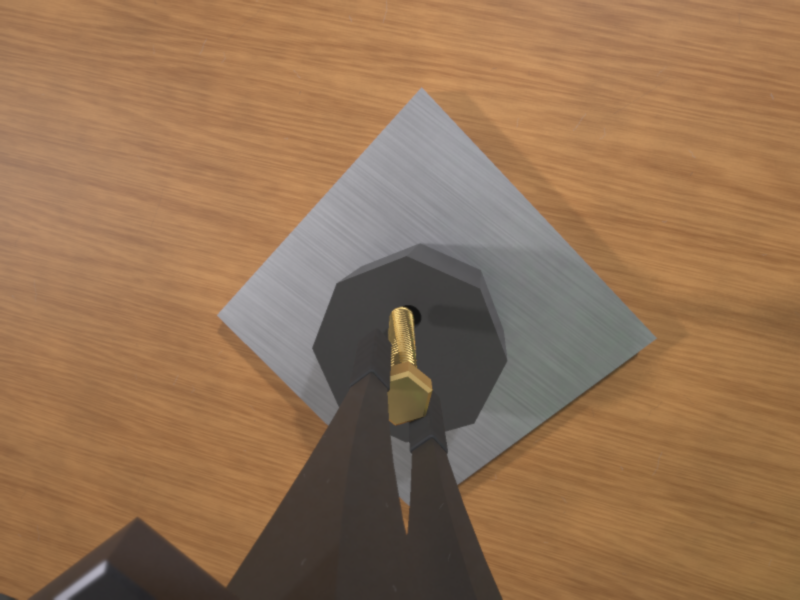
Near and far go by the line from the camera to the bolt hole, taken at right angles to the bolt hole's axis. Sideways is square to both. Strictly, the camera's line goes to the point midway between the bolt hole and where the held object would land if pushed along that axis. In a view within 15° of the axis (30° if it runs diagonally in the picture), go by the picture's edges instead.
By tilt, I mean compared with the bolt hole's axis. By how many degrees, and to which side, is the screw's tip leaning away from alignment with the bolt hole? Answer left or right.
11.0 degrees, left
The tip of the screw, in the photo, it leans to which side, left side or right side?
left
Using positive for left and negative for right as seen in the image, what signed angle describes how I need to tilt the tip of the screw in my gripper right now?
-11.0°
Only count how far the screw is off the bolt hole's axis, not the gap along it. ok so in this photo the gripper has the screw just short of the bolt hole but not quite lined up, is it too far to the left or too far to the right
too far to the left
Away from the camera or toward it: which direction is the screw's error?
Toward the camera.
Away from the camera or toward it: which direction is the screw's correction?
Away from the camera.
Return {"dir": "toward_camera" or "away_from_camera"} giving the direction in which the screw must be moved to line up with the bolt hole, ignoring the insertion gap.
{"dir": "away_from_camera"}
